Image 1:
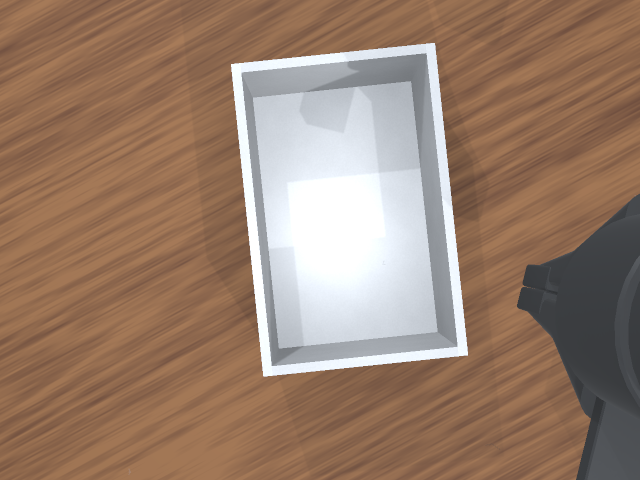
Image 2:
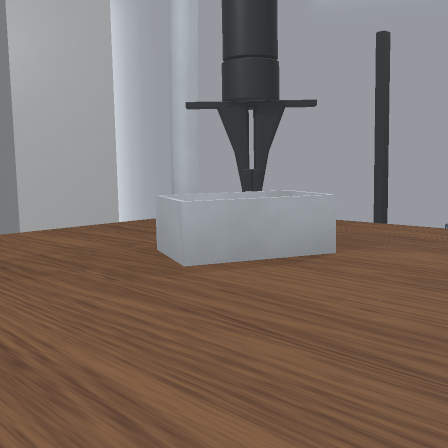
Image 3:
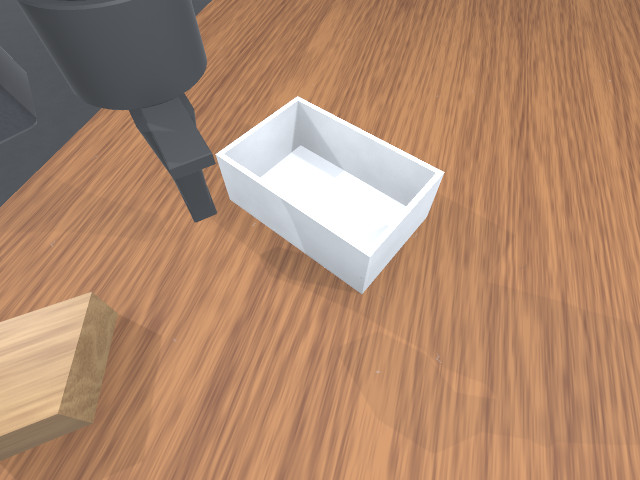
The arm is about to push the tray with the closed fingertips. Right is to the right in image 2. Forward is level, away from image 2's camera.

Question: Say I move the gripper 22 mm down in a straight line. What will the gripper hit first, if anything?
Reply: Nothing
